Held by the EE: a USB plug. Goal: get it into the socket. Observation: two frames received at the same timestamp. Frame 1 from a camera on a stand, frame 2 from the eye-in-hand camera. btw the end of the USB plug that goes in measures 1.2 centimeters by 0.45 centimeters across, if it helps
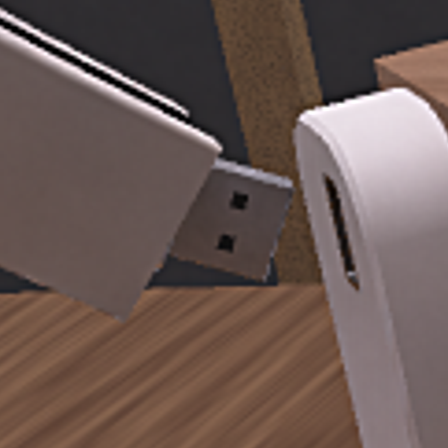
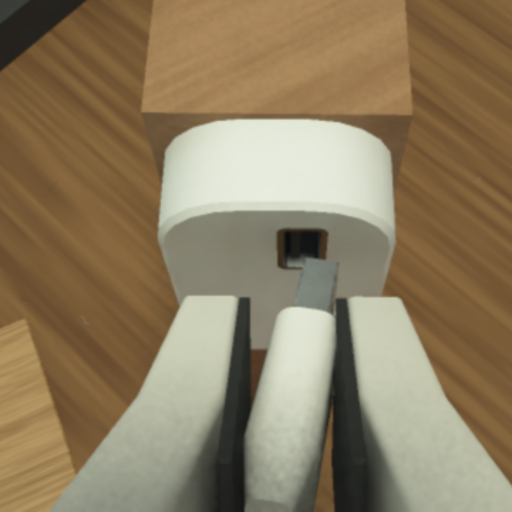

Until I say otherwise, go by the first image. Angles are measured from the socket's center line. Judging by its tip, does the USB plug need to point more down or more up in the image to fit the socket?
up
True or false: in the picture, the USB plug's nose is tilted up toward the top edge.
False
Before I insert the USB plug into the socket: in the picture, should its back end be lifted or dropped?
Dropped
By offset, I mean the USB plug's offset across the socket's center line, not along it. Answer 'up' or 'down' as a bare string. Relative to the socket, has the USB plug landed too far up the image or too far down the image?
up
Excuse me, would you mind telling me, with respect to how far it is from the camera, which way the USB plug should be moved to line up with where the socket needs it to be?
Farther from the camera
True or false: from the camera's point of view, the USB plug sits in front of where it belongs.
True
